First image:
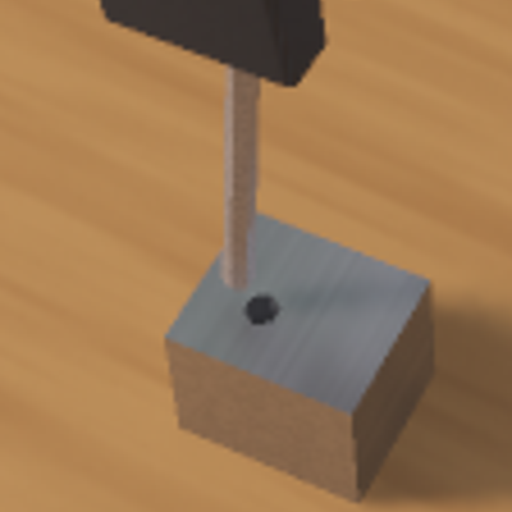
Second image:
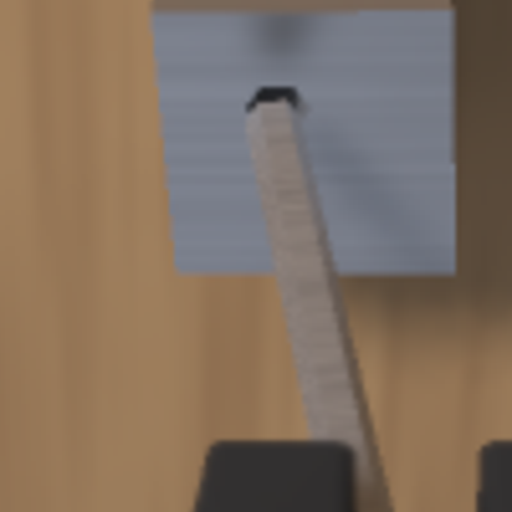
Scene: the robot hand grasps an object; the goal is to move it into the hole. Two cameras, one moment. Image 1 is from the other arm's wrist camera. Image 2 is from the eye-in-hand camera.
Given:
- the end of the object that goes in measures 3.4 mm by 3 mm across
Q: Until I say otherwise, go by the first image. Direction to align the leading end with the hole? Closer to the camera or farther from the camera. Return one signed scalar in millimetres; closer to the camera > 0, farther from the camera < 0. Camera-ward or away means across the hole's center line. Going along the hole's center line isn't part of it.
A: 1.4
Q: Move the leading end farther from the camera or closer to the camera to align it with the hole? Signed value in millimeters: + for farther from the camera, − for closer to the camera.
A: -1.4
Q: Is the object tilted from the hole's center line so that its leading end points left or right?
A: Left
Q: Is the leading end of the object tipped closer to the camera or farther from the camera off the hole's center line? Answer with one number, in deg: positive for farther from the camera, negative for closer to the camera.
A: -8
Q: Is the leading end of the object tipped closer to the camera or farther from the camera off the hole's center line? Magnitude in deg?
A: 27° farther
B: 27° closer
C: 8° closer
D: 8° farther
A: C
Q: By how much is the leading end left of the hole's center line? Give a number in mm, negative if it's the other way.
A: 2.1
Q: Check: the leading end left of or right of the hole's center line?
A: Left
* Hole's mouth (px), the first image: (262, 309)
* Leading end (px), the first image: (238, 280)
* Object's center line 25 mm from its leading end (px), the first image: (242, 104)
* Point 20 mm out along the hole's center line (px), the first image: (247, 195)
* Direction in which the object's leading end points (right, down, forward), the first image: [-0.05, 0.80, 0.59]
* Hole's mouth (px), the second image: (278, 108)
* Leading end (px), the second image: (272, 118)
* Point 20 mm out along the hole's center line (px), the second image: (264, 328)
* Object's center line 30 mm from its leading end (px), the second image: (351, 472)
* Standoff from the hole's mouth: 3.9 mm
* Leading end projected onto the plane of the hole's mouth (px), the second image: (275, 78)
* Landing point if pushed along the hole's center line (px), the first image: (241, 301)
